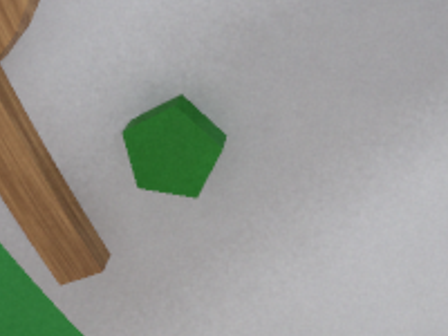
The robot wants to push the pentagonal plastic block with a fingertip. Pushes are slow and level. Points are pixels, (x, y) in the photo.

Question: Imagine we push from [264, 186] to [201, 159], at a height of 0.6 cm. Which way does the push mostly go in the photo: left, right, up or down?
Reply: left

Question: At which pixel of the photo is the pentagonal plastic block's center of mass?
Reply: [173, 148]

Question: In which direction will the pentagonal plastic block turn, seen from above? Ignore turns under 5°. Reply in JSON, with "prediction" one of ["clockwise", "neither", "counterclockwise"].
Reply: {"prediction": "neither"}
